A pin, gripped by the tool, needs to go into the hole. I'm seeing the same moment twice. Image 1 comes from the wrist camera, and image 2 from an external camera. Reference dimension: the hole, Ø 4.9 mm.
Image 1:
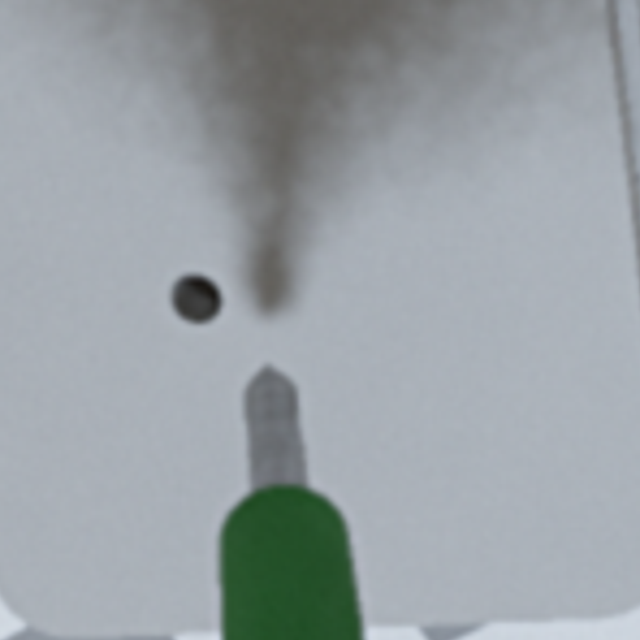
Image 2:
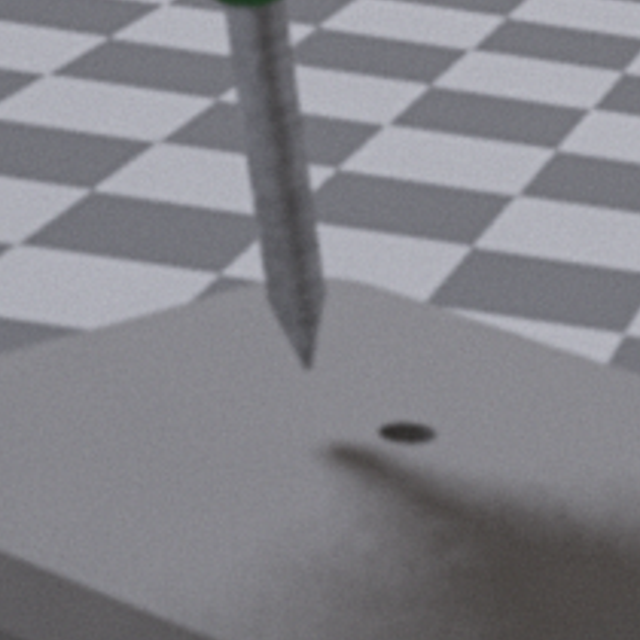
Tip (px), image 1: [268, 367]
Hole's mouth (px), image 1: [196, 299]
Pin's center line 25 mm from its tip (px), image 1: [278, 483]
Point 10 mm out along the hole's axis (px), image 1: [166, 340]
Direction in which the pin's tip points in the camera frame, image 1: [0.00, -0.34, 0.94]
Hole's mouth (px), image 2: [407, 433]
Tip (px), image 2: [307, 368]
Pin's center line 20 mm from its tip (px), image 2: [276, 153]
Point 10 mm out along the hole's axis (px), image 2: [417, 321]
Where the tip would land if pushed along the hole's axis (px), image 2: [301, 439]
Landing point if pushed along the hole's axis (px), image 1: [284, 341]
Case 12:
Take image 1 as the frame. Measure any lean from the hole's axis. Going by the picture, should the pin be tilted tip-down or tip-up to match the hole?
tip-up
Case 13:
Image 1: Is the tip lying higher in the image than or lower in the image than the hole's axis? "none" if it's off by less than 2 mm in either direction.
Lower
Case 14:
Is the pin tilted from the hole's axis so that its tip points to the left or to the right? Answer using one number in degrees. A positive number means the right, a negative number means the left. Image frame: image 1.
-15
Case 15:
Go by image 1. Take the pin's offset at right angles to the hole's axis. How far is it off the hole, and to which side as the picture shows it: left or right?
8.2 mm to the right
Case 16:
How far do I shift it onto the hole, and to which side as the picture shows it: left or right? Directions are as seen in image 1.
8.2 mm to the left
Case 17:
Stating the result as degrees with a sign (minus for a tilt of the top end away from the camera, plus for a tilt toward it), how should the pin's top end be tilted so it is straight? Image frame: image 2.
-12°
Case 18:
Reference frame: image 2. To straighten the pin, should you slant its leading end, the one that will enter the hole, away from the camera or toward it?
toward
